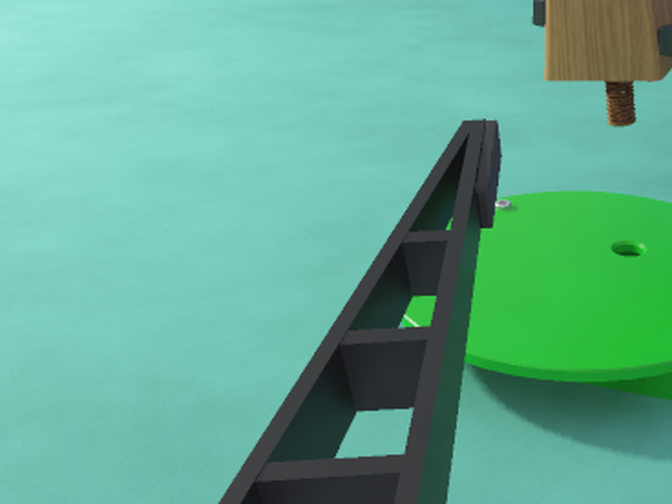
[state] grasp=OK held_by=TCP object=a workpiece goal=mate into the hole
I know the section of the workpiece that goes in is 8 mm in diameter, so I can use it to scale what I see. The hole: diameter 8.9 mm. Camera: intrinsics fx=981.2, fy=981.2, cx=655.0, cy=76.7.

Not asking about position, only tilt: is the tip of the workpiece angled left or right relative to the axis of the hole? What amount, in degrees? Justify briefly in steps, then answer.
Tip at (621, 122)
30 mm back along its center line: (613, 14)
If it were straight, that would be at (627, 14)
The difference has a component of 13.5 px left
At about 3.8 px/mm, that's 13.5 / 3.8 = 3.6 mm
Its top leans asin(3.6 / 30) = 7° that way, so its tip points right
=> 7° right
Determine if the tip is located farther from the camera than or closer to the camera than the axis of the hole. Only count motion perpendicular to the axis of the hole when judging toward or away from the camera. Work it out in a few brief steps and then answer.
Tip at (621, 122), hole at (628, 248)
Gap along the axis ≈ 41.9 mm
Pushed straight in, it lands at (615, 262)
Its miss has a component of 14.8 px closer to the camera
Scale that way ≈ 1.55 px/mm
Offset = 14.8 / 1.55 = 9.5 mm
=> closer
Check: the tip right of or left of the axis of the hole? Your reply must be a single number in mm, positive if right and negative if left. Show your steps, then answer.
Tip at (621, 122), hole at (628, 248)
Gap along the axis ≈ 41.9 mm
Pushed straight in, it lands at (615, 262)
Its miss has a component of 12.7 px left
Scale that way ≈ 3.47 px/mm
Offset = 12.7 / 3.47 = 3.7 mm
=> -3.7
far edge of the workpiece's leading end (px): (622, 118)
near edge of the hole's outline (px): (628, 255)
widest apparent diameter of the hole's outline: 30 px
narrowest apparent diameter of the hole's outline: 13 px
